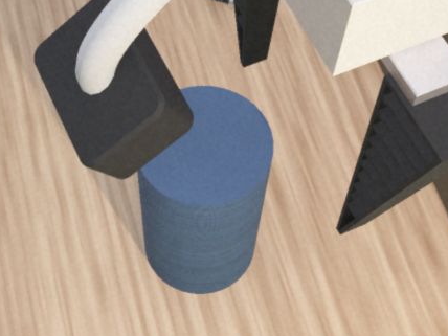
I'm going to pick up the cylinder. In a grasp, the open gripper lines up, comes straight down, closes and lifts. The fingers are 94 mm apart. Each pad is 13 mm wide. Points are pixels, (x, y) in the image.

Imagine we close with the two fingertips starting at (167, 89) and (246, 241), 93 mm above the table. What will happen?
It's held firmly, and lifts cleanly.
